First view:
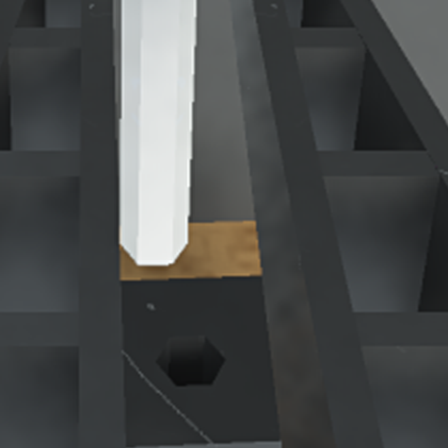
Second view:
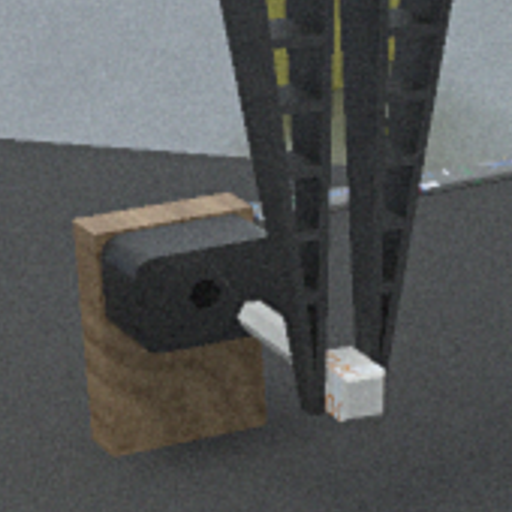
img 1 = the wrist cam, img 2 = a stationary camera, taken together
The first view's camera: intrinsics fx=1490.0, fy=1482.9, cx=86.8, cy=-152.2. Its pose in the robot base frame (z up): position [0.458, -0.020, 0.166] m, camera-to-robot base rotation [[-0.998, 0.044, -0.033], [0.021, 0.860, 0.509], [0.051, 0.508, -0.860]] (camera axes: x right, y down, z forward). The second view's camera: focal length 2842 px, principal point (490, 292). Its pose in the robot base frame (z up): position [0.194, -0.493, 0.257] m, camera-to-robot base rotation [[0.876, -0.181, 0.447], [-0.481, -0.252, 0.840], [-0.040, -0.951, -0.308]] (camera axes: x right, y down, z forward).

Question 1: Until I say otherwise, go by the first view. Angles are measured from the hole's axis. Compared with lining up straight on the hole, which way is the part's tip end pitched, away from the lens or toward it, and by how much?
Toward the lens, 2°

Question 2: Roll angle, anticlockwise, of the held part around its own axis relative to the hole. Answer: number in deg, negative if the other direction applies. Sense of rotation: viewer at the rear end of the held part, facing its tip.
-3

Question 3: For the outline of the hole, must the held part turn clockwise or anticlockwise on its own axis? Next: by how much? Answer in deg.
3 deg anticlockwise

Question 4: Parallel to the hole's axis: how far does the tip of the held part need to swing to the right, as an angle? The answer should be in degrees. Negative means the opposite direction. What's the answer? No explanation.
0

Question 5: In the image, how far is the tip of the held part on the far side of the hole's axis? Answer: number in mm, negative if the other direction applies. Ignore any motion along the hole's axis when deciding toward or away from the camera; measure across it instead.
0.5

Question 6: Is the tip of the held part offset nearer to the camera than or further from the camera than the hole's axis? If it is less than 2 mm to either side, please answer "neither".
neither
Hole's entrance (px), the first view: (190, 360)
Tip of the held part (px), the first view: (153, 242)
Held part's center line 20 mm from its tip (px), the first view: (156, 102)
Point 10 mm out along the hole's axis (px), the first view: (193, 301)
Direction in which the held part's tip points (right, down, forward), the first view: [0.00, 0.88, 0.48]
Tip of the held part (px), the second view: (252, 315)
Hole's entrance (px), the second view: (205, 294)
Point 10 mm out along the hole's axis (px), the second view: (220, 305)
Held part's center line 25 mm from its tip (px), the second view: (295, 346)
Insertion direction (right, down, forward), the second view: [-0.46, -0.26, 0.85]
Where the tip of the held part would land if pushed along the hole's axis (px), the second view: (223, 295)
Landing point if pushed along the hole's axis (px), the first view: (150, 354)
